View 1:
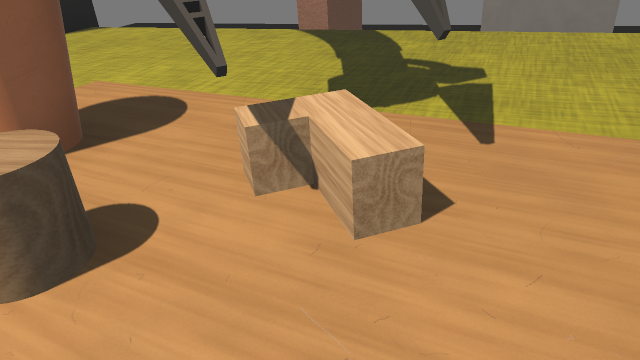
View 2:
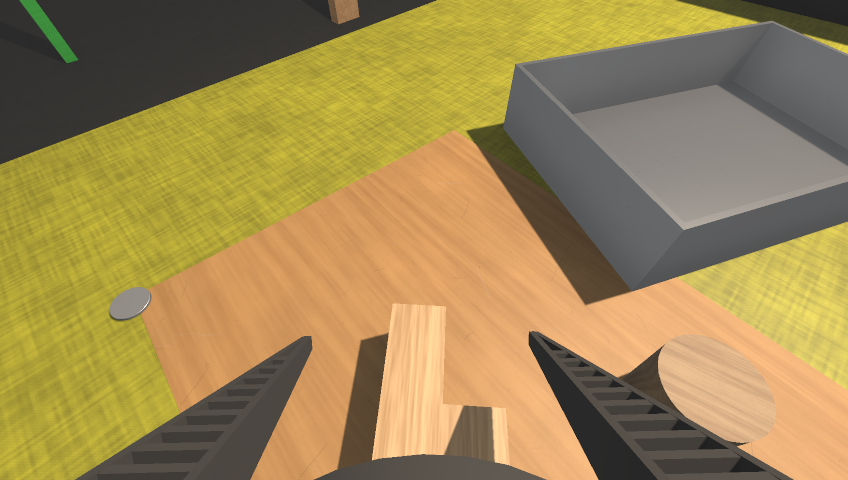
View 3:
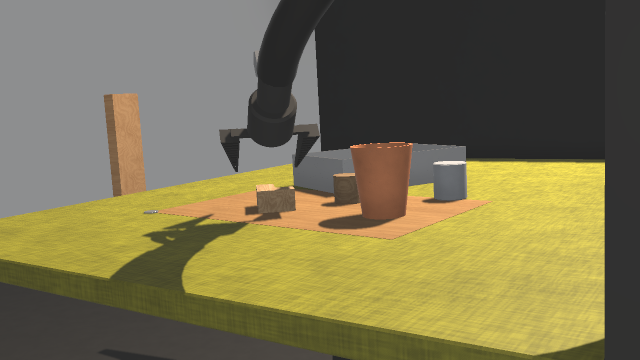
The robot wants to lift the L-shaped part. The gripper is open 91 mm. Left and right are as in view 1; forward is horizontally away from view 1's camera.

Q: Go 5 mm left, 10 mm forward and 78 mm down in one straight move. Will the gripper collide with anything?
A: Yes.
